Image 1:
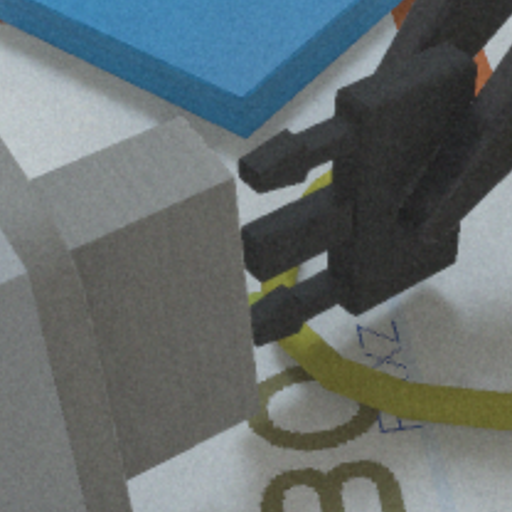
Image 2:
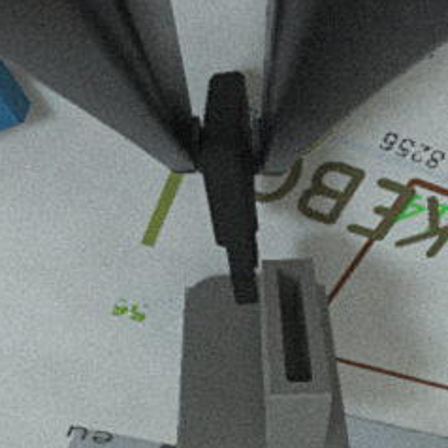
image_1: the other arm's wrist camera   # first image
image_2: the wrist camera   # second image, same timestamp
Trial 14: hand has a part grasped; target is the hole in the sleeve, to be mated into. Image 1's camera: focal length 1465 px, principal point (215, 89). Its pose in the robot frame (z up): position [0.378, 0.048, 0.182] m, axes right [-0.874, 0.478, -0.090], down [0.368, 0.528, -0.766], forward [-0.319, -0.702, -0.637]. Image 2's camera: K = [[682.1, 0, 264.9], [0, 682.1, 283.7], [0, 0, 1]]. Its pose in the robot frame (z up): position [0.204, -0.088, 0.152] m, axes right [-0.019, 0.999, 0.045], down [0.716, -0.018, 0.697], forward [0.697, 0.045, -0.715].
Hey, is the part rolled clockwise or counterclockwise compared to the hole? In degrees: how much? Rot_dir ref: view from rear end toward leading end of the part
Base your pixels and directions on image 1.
clockwise, 2 degrees

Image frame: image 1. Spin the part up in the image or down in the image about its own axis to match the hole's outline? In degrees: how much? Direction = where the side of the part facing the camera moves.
down, 2 degrees

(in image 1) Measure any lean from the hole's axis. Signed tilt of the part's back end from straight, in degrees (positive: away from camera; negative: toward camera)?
+10°

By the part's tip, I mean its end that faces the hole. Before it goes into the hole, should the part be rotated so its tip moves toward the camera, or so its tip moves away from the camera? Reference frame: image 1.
It should be rotated so its tip moves away from the camera.

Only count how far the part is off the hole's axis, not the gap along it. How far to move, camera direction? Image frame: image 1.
16 mm toward the camera.
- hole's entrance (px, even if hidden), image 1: (224, 270)
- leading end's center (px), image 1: (248, 256)
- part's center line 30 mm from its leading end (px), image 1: (405, 178)
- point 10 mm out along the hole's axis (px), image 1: (290, 239)
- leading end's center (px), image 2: (248, 261)
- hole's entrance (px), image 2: (293, 320)
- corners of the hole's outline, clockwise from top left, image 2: (276, 268), (299, 267), (313, 381), (286, 382)
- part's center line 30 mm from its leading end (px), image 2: (229, 149)
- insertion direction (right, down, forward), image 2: [-0.02, 0.72, 0.70]
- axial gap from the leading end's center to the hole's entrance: 9 mm
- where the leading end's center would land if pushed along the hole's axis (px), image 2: (248, 287)
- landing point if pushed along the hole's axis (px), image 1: (195, 281)
